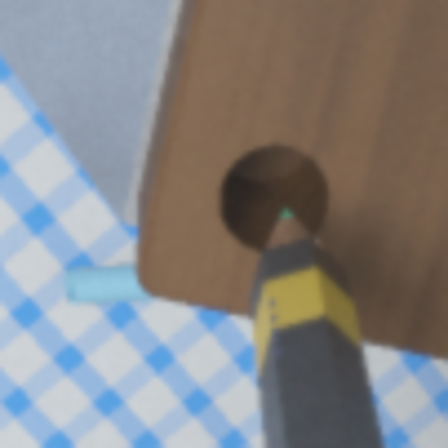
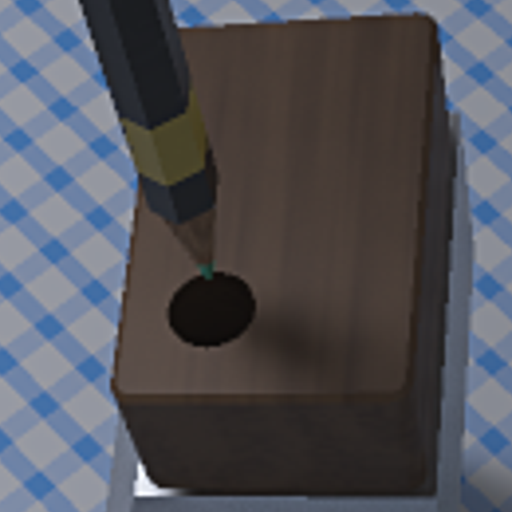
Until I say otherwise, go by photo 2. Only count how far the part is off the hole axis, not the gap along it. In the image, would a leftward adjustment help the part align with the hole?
Yes
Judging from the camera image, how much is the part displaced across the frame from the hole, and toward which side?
1.1 mm toward the right
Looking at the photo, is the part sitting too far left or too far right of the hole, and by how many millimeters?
Too far right, 1.1 mm
